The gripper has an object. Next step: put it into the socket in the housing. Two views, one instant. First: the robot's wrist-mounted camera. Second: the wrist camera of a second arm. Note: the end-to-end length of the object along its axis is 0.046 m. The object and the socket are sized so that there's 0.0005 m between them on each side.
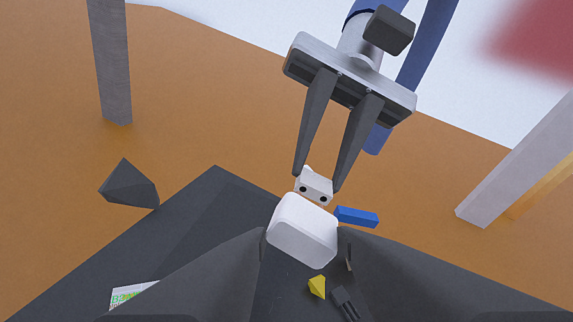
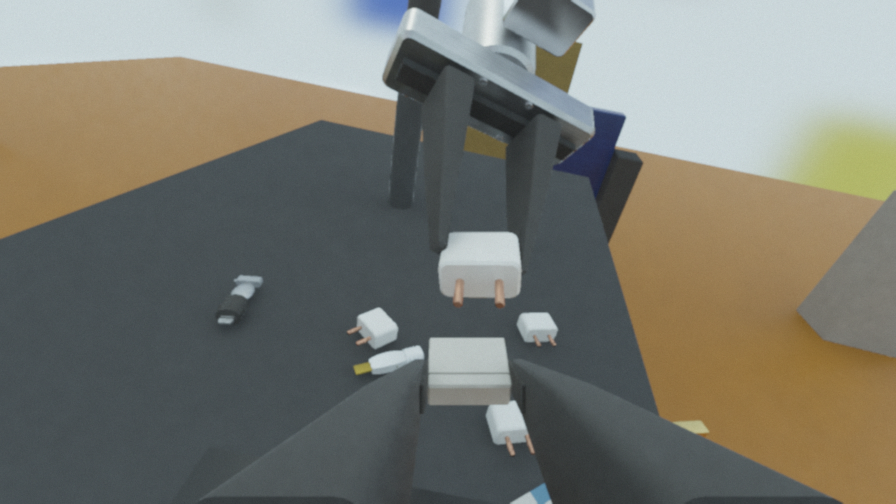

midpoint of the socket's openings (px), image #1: [313, 194]
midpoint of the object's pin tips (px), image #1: [309, 199]
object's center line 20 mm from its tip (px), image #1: [305, 217]
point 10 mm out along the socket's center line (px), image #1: [312, 202]
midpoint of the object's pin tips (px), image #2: [478, 305]
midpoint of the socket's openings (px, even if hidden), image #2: [466, 347]
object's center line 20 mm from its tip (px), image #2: [479, 277]
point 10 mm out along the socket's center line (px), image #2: [465, 329]
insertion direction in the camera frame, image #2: [0.00, 0.55, -0.84]
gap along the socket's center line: 18.4 mm
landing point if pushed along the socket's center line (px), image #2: [481, 334]
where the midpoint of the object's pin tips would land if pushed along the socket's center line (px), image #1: [310, 185]

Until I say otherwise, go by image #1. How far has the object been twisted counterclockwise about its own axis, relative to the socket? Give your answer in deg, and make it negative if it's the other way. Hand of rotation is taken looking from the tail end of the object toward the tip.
-3

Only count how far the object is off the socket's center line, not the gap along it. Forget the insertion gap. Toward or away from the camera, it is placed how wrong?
Too much toward the camera

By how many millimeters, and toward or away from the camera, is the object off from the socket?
9.0 mm toward the camera.

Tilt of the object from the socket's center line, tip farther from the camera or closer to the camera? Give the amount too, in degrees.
3° farther

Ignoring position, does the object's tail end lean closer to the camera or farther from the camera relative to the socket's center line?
closer

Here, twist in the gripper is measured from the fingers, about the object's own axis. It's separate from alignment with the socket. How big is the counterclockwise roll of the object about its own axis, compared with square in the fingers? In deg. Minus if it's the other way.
-30

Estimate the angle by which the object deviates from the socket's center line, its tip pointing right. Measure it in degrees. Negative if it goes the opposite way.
+4

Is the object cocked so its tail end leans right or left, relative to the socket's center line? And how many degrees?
4° left
